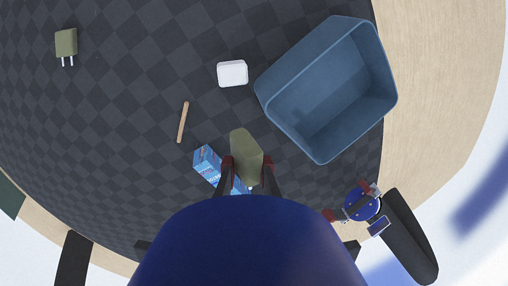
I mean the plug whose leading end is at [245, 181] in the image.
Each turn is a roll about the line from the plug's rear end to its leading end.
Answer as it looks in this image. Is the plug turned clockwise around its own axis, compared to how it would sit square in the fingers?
No
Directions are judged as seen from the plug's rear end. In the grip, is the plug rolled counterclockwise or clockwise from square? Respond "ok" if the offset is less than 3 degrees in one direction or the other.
Counterclockwise
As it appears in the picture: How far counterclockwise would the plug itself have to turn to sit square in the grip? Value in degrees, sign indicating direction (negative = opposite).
-25
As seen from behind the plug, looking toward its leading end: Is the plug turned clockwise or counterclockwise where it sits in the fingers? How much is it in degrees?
25 degrees counterclockwise
